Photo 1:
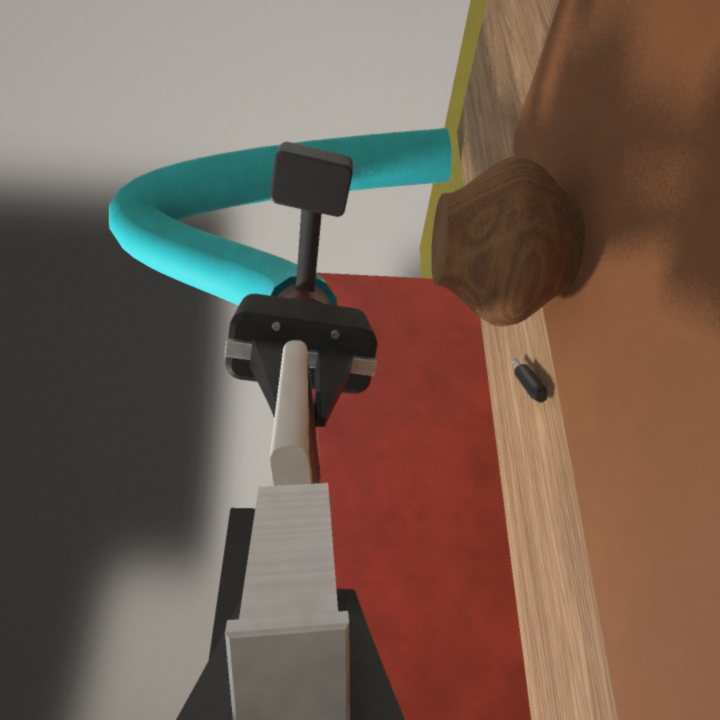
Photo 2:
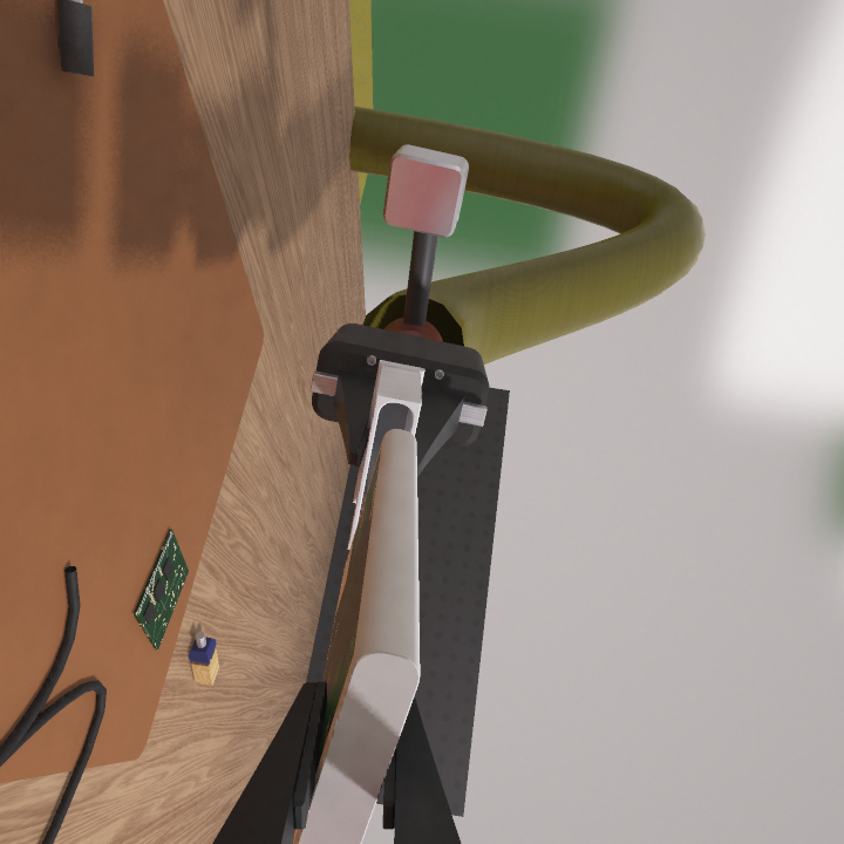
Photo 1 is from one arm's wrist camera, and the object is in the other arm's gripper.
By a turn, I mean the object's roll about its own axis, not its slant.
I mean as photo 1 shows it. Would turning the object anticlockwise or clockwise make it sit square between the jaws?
Clockwise
